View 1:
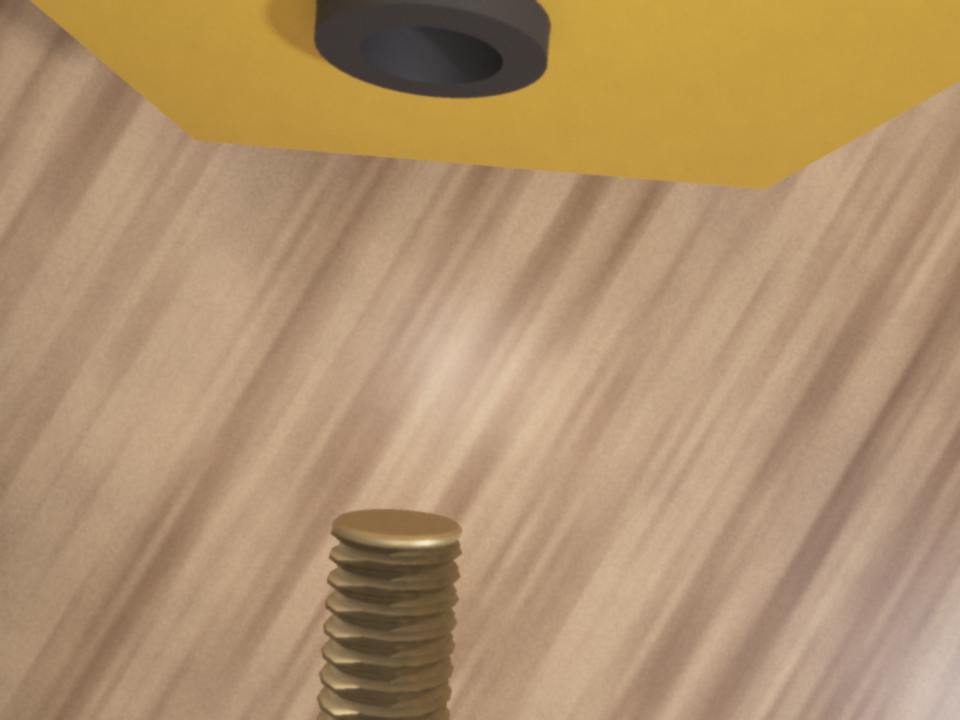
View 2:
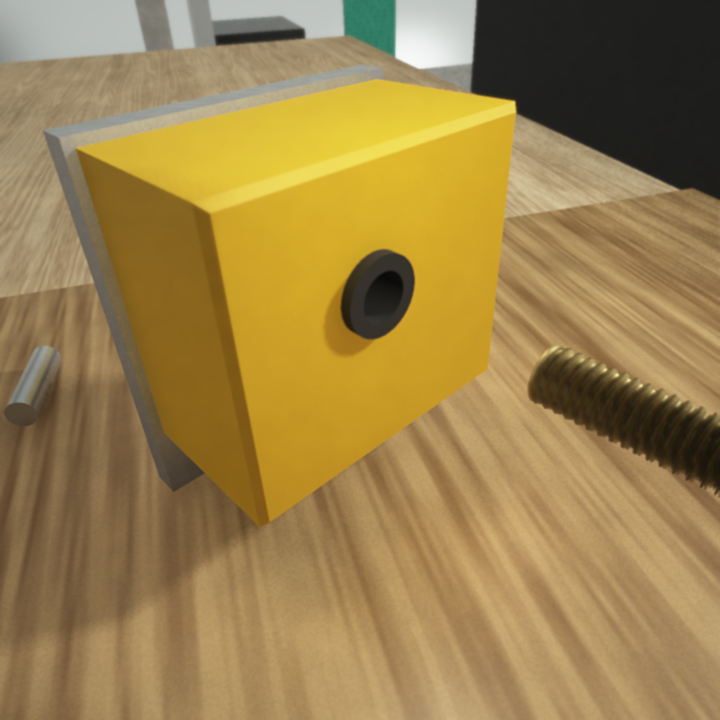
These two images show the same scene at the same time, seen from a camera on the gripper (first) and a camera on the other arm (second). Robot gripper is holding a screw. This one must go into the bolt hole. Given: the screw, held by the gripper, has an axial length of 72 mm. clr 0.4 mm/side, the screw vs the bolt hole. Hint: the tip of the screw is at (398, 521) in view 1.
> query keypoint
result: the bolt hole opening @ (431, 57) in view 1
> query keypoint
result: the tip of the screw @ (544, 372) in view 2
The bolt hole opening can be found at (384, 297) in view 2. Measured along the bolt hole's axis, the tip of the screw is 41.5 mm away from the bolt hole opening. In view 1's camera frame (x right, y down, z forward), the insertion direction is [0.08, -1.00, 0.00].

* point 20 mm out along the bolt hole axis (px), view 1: (414, 280)
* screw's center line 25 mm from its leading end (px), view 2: (682, 437)
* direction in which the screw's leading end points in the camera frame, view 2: [-0.69, -0.40, 0.61]
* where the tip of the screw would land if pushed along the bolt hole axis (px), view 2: (384, 296)
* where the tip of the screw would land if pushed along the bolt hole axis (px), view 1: (433, 57)
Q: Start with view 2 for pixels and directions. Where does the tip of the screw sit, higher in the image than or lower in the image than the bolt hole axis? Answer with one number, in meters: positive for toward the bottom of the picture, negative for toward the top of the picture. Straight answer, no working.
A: 0.000
